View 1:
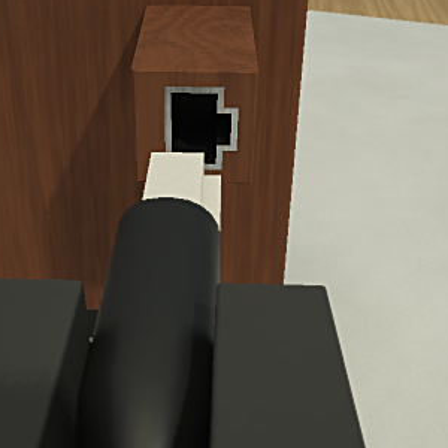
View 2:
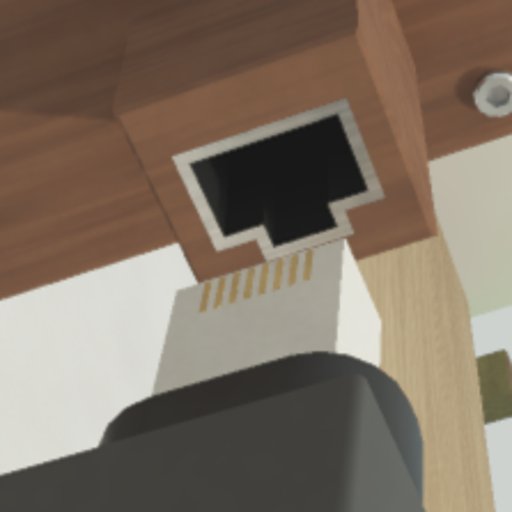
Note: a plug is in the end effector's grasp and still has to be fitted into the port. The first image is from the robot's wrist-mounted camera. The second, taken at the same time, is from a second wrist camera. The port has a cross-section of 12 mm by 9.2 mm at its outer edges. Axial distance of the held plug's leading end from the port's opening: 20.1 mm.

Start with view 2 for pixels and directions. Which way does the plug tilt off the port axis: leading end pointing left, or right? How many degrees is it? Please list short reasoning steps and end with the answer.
Leading end at (279, 303)
10 mm back along its center line: (266, 395)
If it were straight, that would be at (276, 396)
The difference has a component of 10.1 px left
At about 16.85 px/mm, that's 10.1 / 16.85 = 0.6 mm
Its rear end leans asin(0.6 / 10) = 3° that way, so its leading end points right
Answer: Right, 3 degrees
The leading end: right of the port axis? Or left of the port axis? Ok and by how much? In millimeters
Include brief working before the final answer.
Leading end at (279, 303), port at (279, 177)
Gap along the axis ≈ 20.1 mm
Pushed straight in, it lands at (282, 156)
Its miss has a component of 2.7 px right
Scale that way ≈ 13.22 px/mm
Offset = 2.7 / 13.22 = 0.2 mm
Answer: Right, 0.2 mm
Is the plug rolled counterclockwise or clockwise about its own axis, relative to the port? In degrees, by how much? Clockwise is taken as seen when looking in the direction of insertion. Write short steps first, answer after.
Across its leading end, its midline runs from (197, 328) to (363, 278)
Matched to the port, that would run from (196, 327) to (363, 279)
So it's rolled about 1° counterclockwise
Answer: Counterclockwise, 1 degree
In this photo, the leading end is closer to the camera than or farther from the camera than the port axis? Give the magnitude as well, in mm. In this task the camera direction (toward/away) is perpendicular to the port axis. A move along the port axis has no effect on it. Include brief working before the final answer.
View 2: leading end at (279, 303), port at (279, 177)
View 1: leading end at (178, 189), port at (194, 129)
Let g be the gap along the axis, d the offset away from view 2's camera, and s the offset to the right in view 2
s ≈ 0.2 mm
In view 2 it looks 8.1 mm out along the axis: 0.48 g + 0.88 d = 8.1
In view 1 it looks -1.6 mm across the axis (right is positive): 0.94 d + 0.35 s = -1.6
Solving: g = 20.1 mm, d = -1.8 mm
Answer: Closer, 1.8 mm
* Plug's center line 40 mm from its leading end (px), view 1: (148, 439)
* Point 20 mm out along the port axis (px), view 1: (190, 195)
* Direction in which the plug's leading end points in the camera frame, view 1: [0.05, -0.57, 0.82]
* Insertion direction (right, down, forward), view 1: [0.02, -0.52, 0.85]
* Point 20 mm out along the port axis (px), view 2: (275, 325)
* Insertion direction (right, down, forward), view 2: [-0.01, -0.58, 0.82]
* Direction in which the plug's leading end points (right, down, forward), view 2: [0.05, -0.57, 0.82]
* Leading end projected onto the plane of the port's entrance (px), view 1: (183, 123)
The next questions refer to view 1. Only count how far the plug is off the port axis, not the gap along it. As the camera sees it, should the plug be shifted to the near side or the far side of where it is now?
the far side
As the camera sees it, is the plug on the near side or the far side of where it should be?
the near side
